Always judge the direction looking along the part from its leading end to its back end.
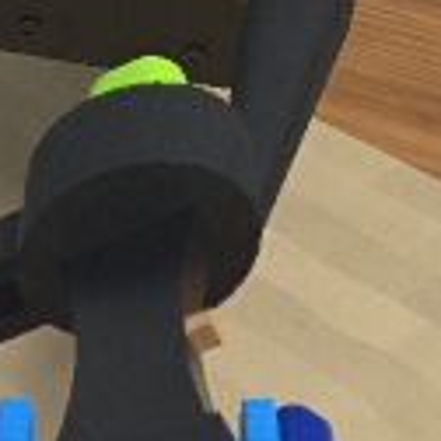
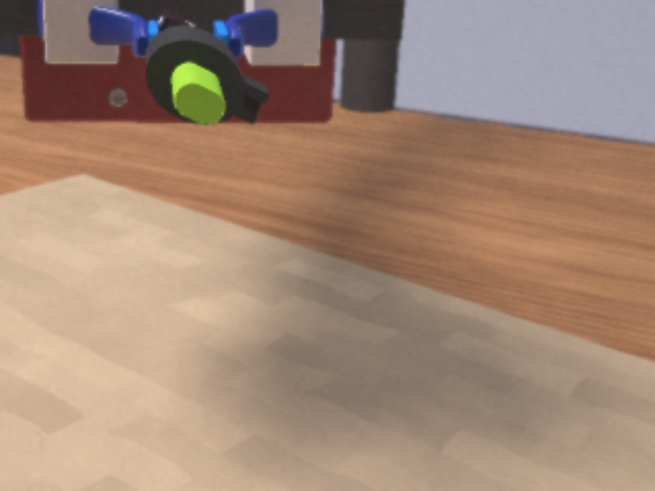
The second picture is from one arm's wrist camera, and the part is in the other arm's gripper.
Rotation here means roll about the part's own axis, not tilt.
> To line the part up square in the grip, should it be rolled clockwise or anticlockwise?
anticlockwise

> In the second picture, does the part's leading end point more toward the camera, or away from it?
toward

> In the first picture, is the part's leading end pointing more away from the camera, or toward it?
away

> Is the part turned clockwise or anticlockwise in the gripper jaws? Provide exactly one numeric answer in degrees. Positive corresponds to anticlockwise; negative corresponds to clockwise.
-27
